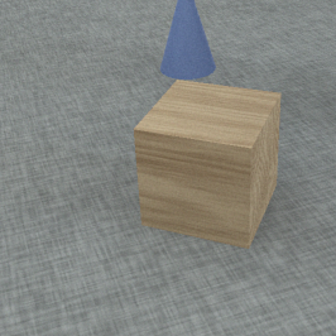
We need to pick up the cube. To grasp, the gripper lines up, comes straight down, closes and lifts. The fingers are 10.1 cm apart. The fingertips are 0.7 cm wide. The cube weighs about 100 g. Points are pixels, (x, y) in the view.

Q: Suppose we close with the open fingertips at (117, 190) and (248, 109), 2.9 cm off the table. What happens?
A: It's held firmly, and lifts cleanly.
